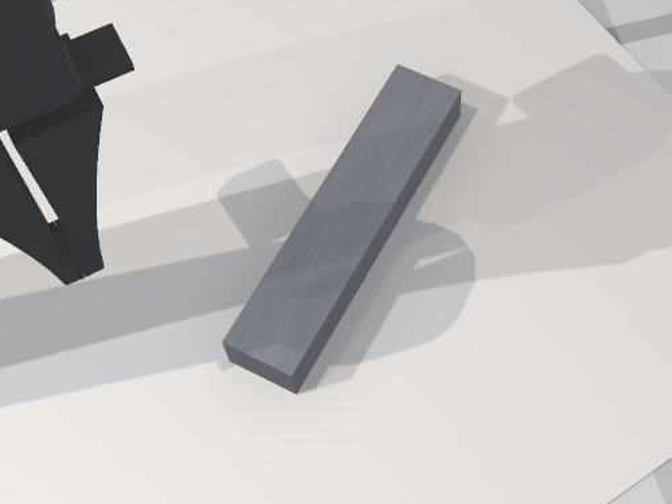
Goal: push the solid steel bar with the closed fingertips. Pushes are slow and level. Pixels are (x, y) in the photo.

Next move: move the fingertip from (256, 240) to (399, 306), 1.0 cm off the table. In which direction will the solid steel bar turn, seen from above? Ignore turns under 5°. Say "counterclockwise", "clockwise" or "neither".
counterclockwise
